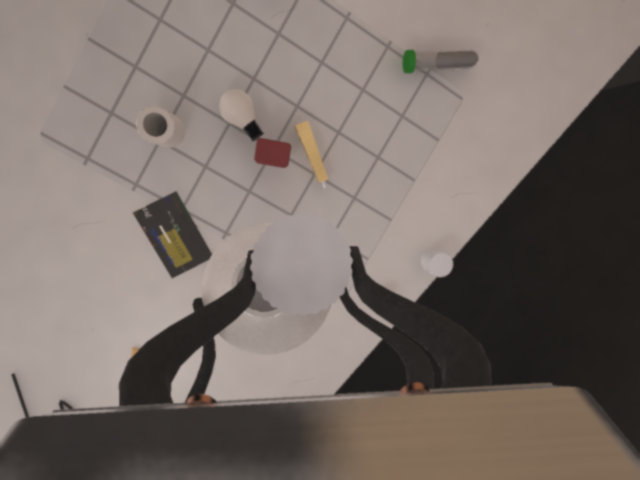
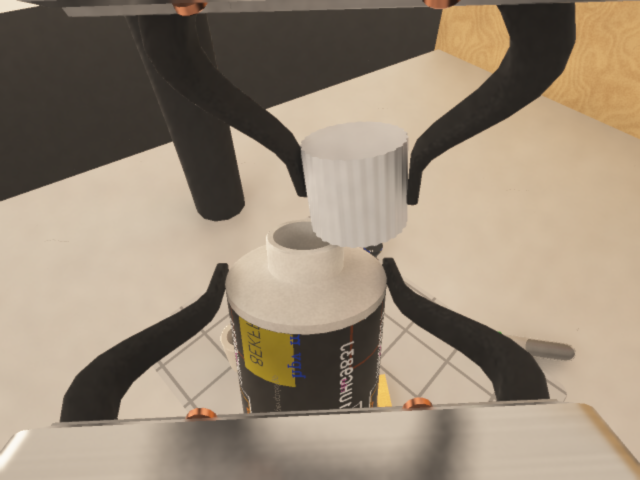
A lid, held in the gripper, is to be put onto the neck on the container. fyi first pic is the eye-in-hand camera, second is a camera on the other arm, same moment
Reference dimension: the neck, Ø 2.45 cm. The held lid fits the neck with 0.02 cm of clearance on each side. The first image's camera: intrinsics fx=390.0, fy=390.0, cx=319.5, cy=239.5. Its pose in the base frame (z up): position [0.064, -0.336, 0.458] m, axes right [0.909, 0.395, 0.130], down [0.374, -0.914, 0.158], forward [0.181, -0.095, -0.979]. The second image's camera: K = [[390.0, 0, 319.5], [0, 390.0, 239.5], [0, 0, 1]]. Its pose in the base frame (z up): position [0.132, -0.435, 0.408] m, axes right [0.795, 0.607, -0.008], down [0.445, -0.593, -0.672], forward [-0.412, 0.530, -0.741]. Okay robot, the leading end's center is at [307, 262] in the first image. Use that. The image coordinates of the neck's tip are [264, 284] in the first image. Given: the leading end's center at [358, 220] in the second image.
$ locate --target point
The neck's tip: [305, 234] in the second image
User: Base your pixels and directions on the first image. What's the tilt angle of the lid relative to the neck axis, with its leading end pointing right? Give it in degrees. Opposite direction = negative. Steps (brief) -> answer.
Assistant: Leading end at [307, 262]
20 mm back along its center line: [302, 263]
If it were straight, that would be at [307, 254]
The difference has a component of 4.4 px left
At about 3.26 px/mm, that's 4.4 / 3.26 = 1.3 mm
Its rear end leans asin(1.3 / 20) = 4° that way, so its leading end points right
Answer: +4
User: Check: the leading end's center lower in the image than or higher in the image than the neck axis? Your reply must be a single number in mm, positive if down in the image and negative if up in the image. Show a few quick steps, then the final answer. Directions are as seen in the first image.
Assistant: Leading end at [307, 262], neck at [264, 284]
Gap along the axis ≈ 3.5 mm
Pushed straight on, it lands at [307, 264]
Its miss has a component of 19.9 px up in the image
Scale that way ≈ 2.74 px/mm
Offset = 19.9 / 2.74 = 7.3 mm
Answer: -7.3
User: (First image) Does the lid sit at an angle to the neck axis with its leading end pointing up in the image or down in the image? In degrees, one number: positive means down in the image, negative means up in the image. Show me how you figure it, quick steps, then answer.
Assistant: Leading end at [307, 262]
20 mm back along its center line: [302, 263]
If it were straight, that would be at [307, 254]
The difference has a component of 9.2 px down in the image
At about 3.22 px/mm, that's 9.2 / 3.22 = 2.9 mm
Its rear end leans asin(2.9 / 20) = 8° that way, so its leading end points up in the image
Answer: -8
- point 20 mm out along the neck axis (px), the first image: [257, 278]
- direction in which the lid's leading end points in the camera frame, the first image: [0.03, 0.05, 1.00]
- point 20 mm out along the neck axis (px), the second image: [303, 172]
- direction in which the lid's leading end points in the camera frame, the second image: [0.11, 0.82, 0.56]
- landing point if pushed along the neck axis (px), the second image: [358, 230]
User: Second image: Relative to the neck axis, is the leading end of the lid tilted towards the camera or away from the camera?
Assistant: away
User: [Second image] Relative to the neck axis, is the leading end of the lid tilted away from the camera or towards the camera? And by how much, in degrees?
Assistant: 7° away
